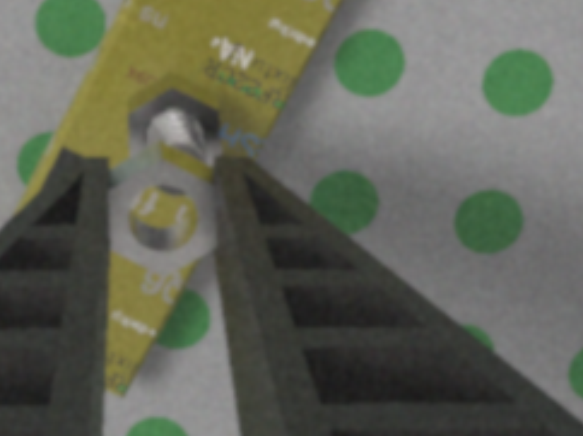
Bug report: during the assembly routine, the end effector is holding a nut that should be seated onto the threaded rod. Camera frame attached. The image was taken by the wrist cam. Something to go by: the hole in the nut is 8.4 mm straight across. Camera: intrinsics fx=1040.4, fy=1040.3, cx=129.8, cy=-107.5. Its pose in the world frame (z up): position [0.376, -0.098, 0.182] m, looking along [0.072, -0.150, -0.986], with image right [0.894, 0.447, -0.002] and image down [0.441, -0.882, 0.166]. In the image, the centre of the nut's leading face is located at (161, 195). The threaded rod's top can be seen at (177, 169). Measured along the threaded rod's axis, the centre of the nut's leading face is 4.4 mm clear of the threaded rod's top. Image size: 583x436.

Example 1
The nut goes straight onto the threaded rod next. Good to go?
No. Swing the nut's tail end 3 deg to the far side, pivoting on its leading end. Shift the nut 2.4 mm right and 1.3 mm to the near side. Then guide it straight on.
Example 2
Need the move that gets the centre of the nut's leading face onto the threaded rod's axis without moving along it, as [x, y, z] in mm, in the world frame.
[1.3, 2.4, 0.0]
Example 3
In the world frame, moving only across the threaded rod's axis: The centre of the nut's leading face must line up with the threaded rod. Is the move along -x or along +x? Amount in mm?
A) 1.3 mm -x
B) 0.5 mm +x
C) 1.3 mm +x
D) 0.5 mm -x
C
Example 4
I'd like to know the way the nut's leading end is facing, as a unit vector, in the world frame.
[0.02, -0.05, -1.00]
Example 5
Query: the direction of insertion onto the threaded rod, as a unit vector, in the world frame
[0.00, 0.00, -1.00]
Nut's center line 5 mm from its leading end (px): (162, 212)
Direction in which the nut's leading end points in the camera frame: [0.00, -0.11, 0.99]
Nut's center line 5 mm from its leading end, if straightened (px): (162, 214)
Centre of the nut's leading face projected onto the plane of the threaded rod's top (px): (160, 180)
